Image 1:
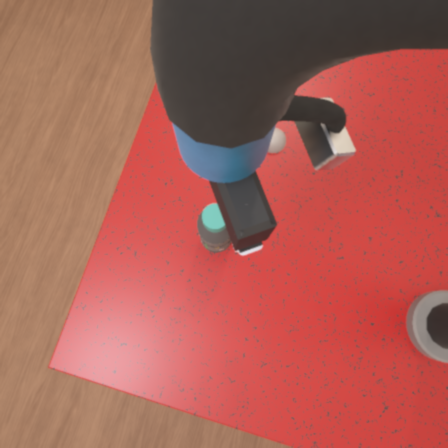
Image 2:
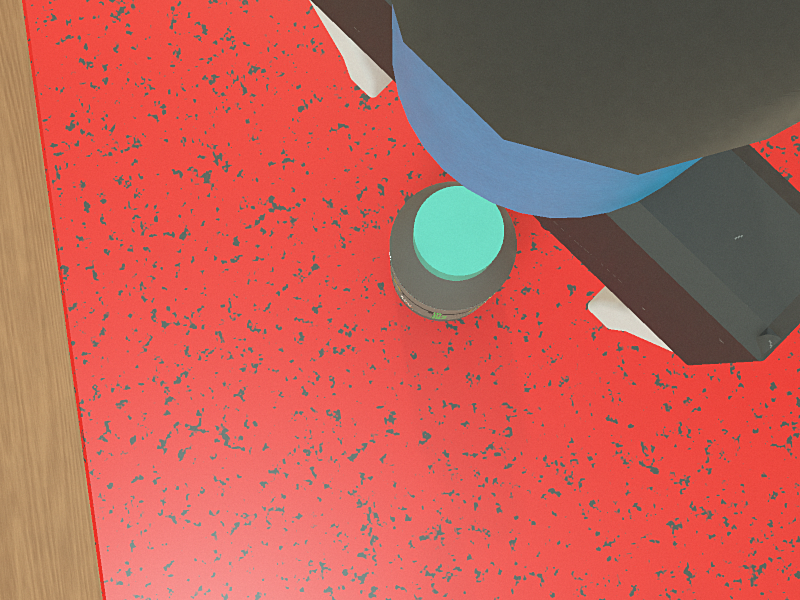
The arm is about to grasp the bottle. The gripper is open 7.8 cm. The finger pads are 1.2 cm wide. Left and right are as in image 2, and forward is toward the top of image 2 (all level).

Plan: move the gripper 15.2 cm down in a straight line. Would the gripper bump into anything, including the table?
Yes
